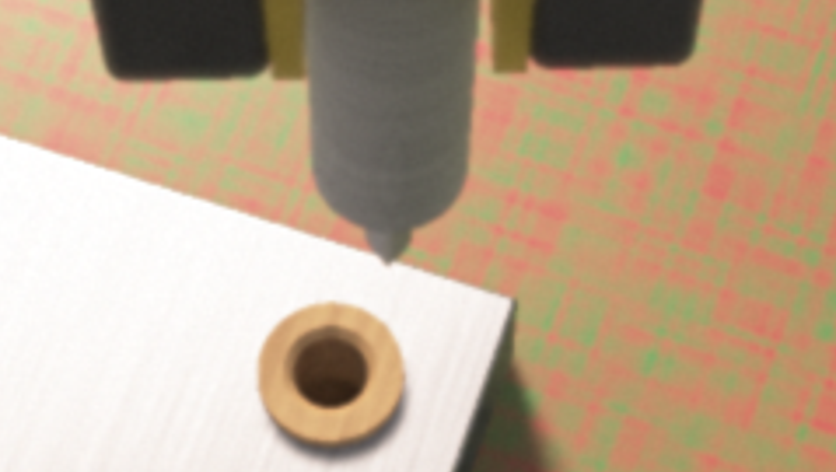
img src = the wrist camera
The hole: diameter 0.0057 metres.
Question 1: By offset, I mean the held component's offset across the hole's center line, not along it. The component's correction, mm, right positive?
-4.5 mm
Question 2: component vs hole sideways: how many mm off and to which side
4.5 mm, right
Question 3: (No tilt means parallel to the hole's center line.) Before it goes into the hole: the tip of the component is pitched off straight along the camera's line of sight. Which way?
Toward the lens
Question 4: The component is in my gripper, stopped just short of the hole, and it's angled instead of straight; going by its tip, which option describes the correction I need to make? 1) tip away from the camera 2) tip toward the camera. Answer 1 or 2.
1
